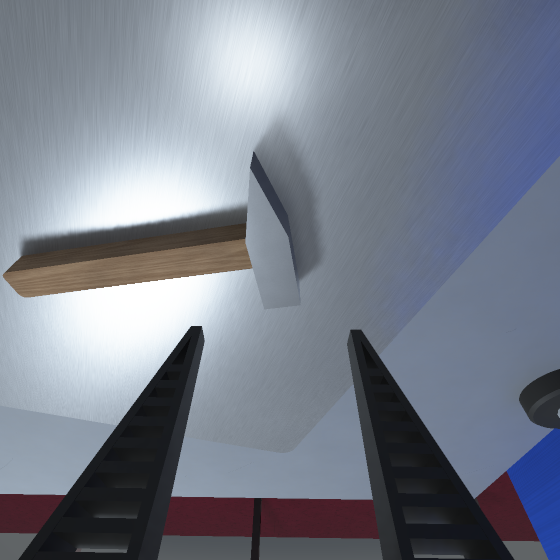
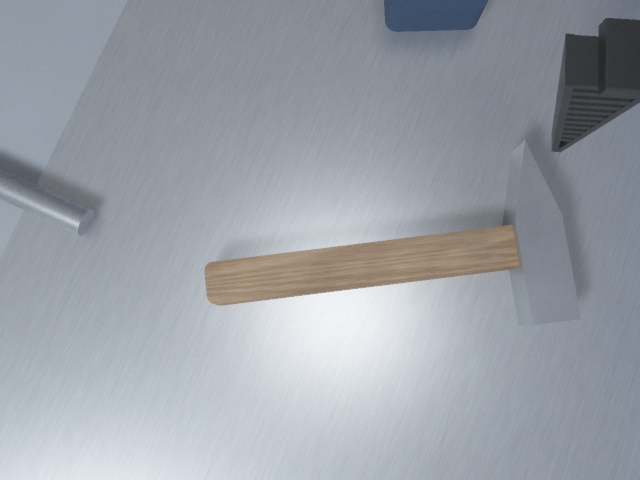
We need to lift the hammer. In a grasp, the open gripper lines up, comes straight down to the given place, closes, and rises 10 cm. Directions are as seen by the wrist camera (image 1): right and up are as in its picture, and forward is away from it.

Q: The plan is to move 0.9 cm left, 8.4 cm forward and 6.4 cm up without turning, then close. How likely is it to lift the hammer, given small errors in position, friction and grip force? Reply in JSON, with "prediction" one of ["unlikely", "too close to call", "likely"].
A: {"prediction": "too close to call"}
